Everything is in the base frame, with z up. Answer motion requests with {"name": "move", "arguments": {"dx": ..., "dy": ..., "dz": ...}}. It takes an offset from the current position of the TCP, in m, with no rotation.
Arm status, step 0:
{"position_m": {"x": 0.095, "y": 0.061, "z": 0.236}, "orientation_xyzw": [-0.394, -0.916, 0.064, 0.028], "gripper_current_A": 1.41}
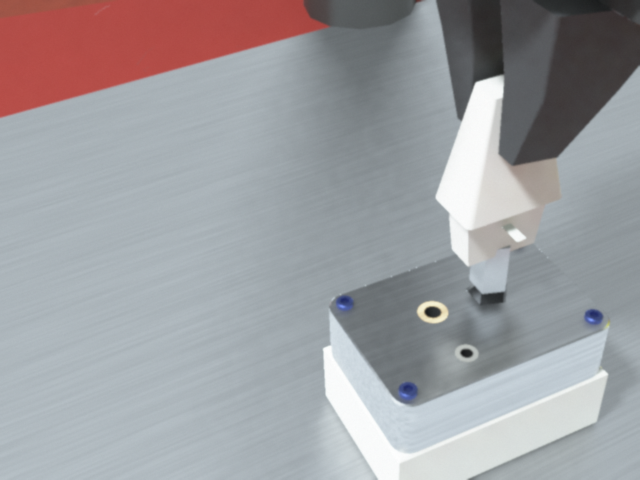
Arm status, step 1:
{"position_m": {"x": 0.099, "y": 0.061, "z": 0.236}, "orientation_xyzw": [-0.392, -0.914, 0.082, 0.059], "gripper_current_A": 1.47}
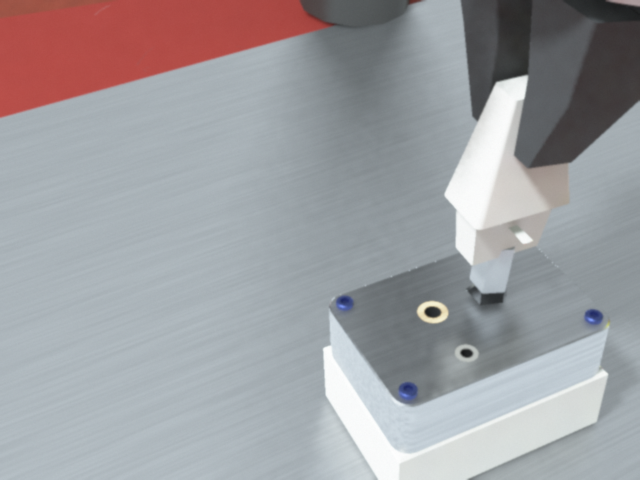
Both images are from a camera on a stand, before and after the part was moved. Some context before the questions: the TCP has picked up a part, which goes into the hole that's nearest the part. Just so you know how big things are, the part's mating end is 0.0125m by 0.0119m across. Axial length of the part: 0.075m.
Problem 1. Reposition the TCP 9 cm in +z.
{"name": "move", "arguments": {"dx": 0.000, "dy": 0.000, "dz": 0.090}}
